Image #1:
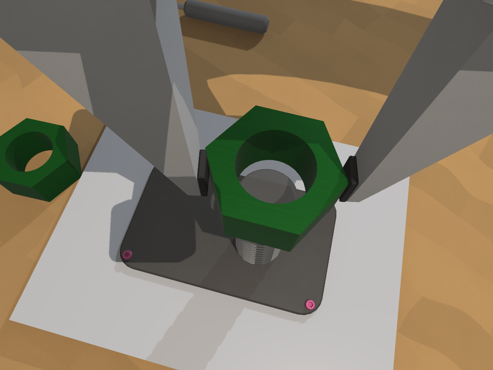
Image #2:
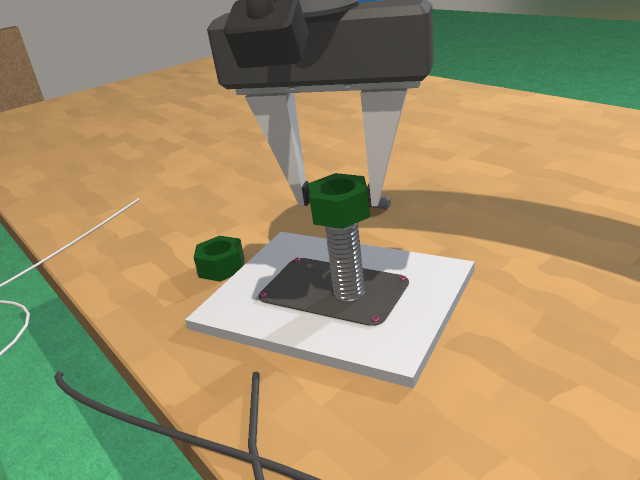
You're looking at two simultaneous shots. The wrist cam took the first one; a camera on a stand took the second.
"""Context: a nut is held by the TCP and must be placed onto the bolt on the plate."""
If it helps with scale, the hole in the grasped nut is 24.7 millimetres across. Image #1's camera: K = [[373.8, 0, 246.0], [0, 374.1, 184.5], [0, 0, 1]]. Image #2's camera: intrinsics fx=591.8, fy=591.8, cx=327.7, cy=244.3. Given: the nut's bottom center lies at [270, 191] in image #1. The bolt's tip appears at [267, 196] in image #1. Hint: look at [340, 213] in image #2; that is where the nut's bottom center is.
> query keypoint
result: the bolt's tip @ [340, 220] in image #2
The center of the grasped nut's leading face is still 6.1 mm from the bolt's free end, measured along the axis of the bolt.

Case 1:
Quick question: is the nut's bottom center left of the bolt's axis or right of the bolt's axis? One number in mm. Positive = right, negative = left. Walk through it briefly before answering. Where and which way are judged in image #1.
Bottom at [270, 191], bolt at [267, 196]
Gap along the axis ≈ 6.1 mm
Pushed straight on, it lands at [268, 198]
Its miss has a component of 2.0 px right
Scale that way ≈ 2.75 px/mm
Offset = 2.0 / 2.75 = 0.7 mm
=> 0.7

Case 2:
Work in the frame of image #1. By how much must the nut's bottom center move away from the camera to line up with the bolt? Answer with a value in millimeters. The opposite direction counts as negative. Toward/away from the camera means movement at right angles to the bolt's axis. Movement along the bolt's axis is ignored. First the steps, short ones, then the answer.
Image #1: bottom at [270, 191], bolt at [267, 196]
Image #2: bottom at [340, 213], bolt at [340, 220]
Let g be the gap along the axis, d the offset away from image #1's camera, and s the offset to the right in image #1
s ≈ 0.7 mm
In image #1 it looks 1.8 mm out along the axis: 0.4 g + 0.92 d - 0.01 s = 1.8
In image #2 it looks 5.0 mm out along the axis: 0.89 g + 0.42 d - 0.2 s = 5.0
Solving: g = 6.1 mm, d = -0.7 mm
=> 0.7
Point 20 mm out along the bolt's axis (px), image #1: [272, 171]
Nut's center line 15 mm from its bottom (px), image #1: [274, 172]
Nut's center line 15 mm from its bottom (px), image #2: [338, 193]
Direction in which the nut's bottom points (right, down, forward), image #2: [0.12, 0.85, 0.51]
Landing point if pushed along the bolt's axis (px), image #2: [341, 221]

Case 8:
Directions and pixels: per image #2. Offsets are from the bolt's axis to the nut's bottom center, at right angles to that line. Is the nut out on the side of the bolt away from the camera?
No

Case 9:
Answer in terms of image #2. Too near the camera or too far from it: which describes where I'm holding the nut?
Too near the camera.
